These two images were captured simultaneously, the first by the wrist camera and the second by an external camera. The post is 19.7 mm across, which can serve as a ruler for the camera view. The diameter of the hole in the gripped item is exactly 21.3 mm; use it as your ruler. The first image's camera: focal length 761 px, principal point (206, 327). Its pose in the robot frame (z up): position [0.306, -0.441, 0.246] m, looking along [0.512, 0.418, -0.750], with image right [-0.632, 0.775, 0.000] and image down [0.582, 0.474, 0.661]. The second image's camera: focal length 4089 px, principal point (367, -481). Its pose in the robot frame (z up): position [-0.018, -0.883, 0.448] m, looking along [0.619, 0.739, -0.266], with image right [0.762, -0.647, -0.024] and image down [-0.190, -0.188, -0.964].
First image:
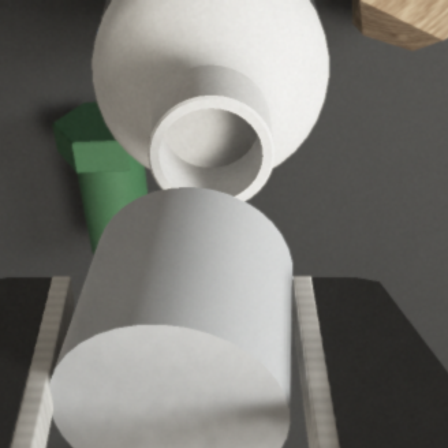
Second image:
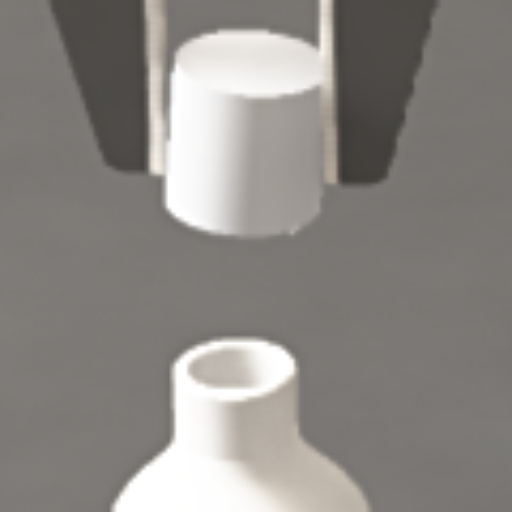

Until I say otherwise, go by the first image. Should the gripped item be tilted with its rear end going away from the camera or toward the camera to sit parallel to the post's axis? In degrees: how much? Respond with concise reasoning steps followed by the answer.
If it were straight, the gripped item would be seen about 37° from end-on
It's seen about 38° from end-on
Its rear end leans 38 - 37 = 1° away from the camera, so its leading end points toward the camera
Answer: Toward, 1°
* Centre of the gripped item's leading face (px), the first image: (194, 271)
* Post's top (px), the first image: (211, 157)
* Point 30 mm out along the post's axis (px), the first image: (212, 274)
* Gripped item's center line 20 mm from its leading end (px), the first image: (173, 384)
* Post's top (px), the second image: (235, 367)
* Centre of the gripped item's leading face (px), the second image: (243, 203)
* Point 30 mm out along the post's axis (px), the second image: (228, 197)
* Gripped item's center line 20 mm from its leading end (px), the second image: (251, 88)
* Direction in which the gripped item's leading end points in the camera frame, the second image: [-0.07, 0.96, 0.28]
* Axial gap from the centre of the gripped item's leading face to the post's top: 29.2 mm
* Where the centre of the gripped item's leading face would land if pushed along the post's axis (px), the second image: (248, 368)
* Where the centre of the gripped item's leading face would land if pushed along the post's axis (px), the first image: (196, 157)
